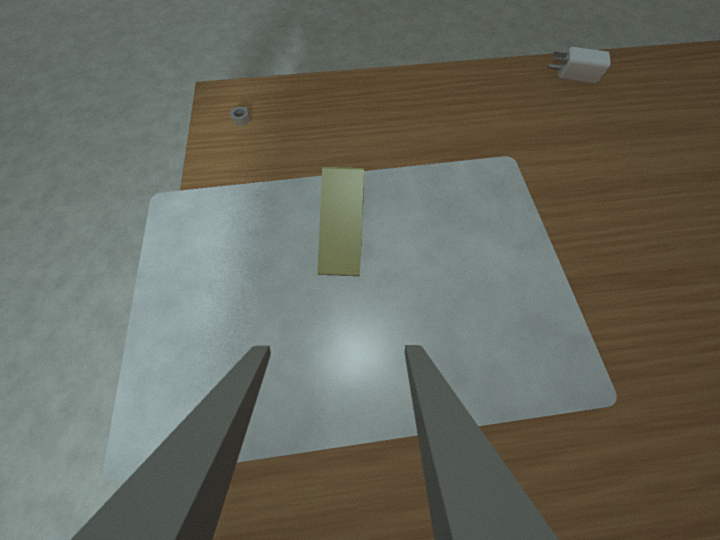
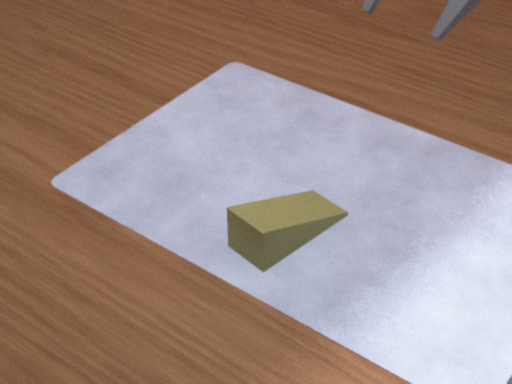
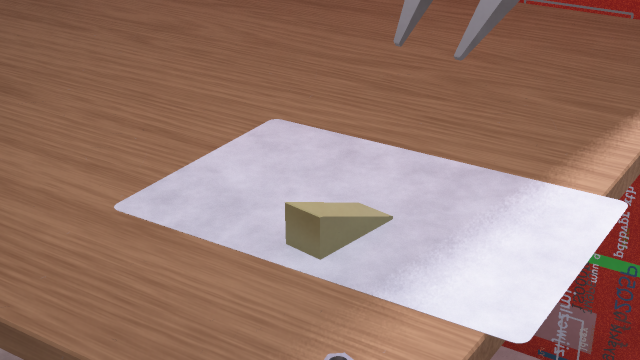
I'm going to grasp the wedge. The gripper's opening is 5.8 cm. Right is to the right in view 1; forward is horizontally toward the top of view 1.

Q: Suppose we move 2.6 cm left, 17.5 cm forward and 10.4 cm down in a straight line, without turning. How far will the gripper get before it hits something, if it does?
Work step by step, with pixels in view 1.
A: Path of the gripper's tip: (337, 348) to (323, 182)
Height above the table: 12.4 cm to 1.9 cm
After 18.2 cm, a finger hits the wedge at (362, 193).
Answer: About 18.2 cm
